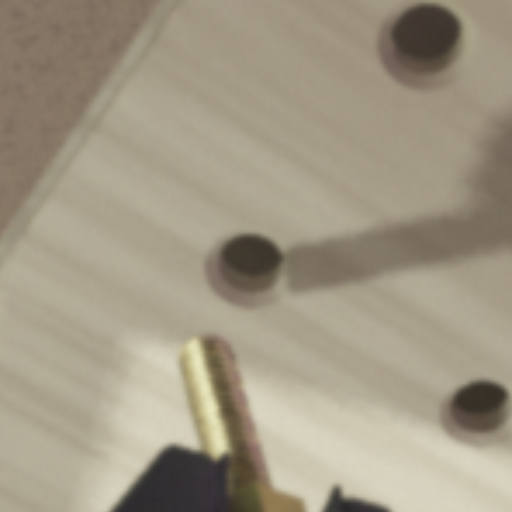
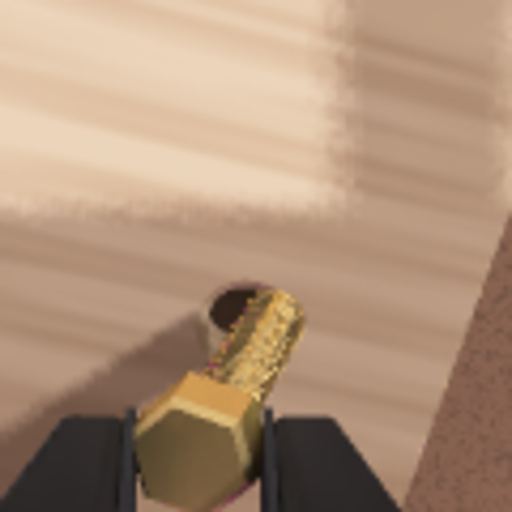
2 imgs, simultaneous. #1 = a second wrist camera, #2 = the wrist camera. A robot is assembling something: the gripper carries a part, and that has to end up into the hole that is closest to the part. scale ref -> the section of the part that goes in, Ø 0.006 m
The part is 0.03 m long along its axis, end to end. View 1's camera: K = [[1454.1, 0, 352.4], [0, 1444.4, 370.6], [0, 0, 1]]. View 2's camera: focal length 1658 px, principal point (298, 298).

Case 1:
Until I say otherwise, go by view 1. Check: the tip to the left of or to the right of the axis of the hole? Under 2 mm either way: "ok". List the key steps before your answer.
Tip at (205, 355), hole at (250, 269)
Gap along the axis ≈ 10.5 mm
Pushed straight in, it lands at (213, 305)
Its miss has a component of 31.8 px to the left
Scale that way ≈ 9.14 px/mm
Offset = 31.8 / 9.14 = 3.5 mm
Answer: Left

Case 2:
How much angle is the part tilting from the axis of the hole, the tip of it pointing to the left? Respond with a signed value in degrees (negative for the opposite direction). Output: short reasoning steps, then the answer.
Tip at (205, 355)
20 mm back along its center line: (241, 487)
If it were straight, that would be at (187, 467)
The difference has a component of 56.3 px to the right
At about 10.71 px/mm, that's 56.3 / 10.71 = 5.3 mm
Its rear end leans asin(5.3 / 20) = 15° that way, so its tip points to the left
Answer: 15

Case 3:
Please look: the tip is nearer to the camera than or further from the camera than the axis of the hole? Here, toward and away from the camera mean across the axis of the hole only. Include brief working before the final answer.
View 1: tip at (205, 355), hole at (250, 269)
View 2: tip at (275, 318), hole at (244, 325)
Let g be the gap along the axis, d the offset away from view 1's camera, and s the offset to the right in view 1
s ≈ -3.5 mm
In view 1 it looks 9.6 mm out along the axis: 0.48 g + 0.88 d + 0.02 s = 9.6
In view 2 it looks -0.4 mm out along the axis: 0.43 g - 0.9 d + 0.09 s = -0.4
Solving: g = 10.6 mm, d = 5.2 mm
Answer: Further

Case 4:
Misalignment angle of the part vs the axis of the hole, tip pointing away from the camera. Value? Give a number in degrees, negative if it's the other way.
-6
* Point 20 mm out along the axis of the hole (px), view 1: (238, 366)
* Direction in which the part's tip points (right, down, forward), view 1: [-0.24, -0.64, 0.73]
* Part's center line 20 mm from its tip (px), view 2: (221, 407)
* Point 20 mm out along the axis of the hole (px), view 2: (254, 422)
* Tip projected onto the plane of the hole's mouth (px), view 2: (269, 272)

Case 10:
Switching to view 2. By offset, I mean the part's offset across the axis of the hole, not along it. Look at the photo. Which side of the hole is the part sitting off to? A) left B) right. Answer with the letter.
B
